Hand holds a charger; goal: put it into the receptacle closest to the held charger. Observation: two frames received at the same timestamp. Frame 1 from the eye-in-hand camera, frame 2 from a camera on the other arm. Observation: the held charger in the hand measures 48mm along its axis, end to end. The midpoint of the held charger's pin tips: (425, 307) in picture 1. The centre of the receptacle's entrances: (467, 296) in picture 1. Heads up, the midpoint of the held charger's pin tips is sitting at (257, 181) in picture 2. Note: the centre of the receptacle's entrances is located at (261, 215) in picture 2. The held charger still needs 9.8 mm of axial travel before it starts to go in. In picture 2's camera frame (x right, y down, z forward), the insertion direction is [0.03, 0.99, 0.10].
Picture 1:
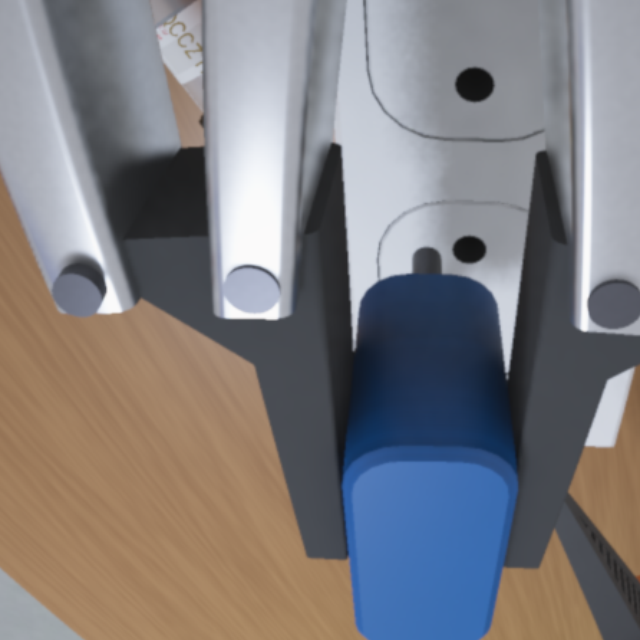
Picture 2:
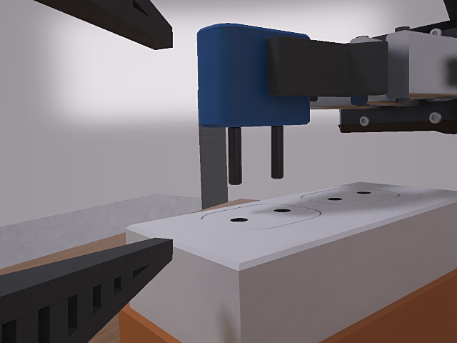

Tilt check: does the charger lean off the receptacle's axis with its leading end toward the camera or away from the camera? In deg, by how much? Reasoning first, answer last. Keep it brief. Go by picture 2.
If it were straight, the charger would be seen about 82° from end-on
It's seen about 81° from end-on
Its back end leans 82 - 81 = 1° toward the camera, so its leading end points away from the camera
Answer: away, 1°
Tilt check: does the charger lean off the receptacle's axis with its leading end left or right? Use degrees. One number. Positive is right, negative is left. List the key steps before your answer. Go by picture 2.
Leading end at (257, 181)
30 mm back along its center line: (256, 90)
If it were straight, that would be at (254, 91)
The difference has a component of 1.6 px right
At about 3.05 px/mm, that's 1.6 / 3.05 = 0.5 mm
Its back end leans asin(0.5 / 30) = 1° that way, so its leading end points left
Answer: -1
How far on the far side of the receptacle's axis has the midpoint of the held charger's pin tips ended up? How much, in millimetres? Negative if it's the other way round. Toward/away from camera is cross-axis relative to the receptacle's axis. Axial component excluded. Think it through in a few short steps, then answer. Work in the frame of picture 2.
Picture 2: leading end at (257, 181), receptacle at (261, 215)
Picture 1: leading end at (425, 307), receptacle at (467, 296)
Let g be the gap along the axis, d the offset away from picture 2's camera, and s the offset to the right in picture 2
s ≈ -1.2 mm
In picture 2 it looks 11.3 mm out along the axis: 0.98 g + 0.21 d = 11.3
In picture 1 it looks 1.5 mm out along the axis: 0.59 g - 0.59 d - 0.55 s = 1.5
Solving: g = 9.7 mm, d = 8.3 mm
Answer: 8.3
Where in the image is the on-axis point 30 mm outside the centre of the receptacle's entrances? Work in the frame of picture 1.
(471, 424)
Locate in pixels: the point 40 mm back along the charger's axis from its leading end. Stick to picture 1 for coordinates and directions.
(426, 514)
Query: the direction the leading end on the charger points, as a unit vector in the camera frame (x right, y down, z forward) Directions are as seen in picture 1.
[0.03, -0.79, 0.62]
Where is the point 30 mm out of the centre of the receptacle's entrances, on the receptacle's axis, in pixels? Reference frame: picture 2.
(259, 120)
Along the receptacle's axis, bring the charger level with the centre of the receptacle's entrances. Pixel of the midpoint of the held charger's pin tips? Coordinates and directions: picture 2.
(257, 209)
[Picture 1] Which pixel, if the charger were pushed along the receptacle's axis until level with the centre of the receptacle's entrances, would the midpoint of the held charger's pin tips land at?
(426, 272)
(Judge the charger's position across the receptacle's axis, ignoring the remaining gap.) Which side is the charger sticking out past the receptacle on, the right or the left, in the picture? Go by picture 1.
left
